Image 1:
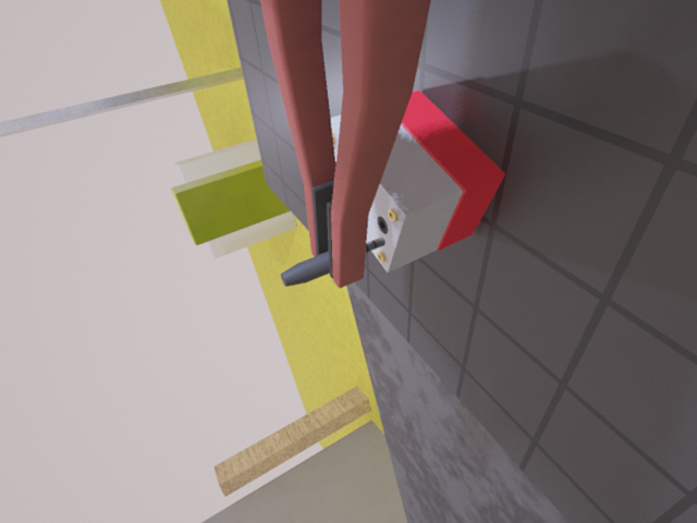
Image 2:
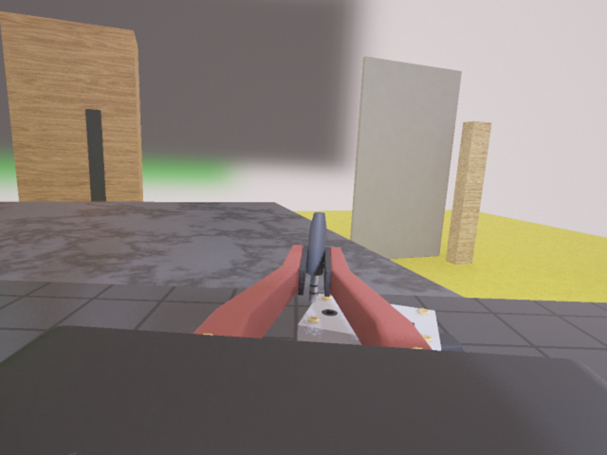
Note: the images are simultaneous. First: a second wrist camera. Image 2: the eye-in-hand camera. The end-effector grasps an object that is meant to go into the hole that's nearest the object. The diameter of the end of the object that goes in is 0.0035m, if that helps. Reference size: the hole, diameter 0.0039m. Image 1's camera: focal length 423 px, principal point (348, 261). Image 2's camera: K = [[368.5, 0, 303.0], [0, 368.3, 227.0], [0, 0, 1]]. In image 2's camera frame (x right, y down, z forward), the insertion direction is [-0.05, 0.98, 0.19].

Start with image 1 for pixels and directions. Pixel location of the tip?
(383, 240)
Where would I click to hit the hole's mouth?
(382, 225)
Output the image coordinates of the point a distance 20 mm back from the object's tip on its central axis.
(337, 258)
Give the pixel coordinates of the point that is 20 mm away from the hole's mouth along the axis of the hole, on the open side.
(339, 243)
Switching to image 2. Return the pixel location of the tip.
(312, 301)
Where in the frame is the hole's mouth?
(329, 312)
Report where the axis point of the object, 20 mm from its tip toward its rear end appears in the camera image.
(315, 260)
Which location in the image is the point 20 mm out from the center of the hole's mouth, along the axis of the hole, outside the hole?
(332, 271)
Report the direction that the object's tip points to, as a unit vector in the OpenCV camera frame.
[-0.07, 0.97, 0.21]
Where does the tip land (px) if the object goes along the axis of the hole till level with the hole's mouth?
(311, 311)
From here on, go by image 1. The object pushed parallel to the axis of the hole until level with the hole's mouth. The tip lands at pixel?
(394, 236)
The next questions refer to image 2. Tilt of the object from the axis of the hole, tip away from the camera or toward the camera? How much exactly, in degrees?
away, 1°
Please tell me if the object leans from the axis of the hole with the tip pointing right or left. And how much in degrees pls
left, 1°
